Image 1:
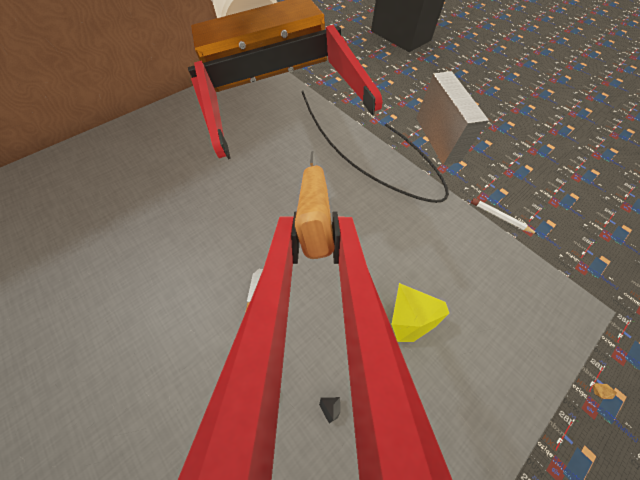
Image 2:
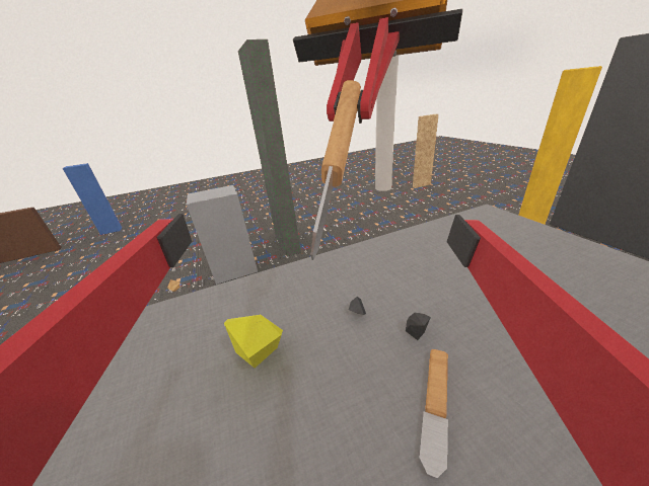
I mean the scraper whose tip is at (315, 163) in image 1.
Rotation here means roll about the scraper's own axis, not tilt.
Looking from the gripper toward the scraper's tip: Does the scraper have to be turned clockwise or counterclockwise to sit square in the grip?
Clockwise
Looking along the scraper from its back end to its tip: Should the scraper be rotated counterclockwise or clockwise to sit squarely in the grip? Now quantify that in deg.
13.0° clockwise
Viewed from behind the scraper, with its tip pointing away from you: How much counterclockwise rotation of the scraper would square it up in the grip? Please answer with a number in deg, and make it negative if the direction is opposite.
-13.0
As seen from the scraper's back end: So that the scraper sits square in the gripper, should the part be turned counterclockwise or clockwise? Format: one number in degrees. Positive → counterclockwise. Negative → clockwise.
-13.0
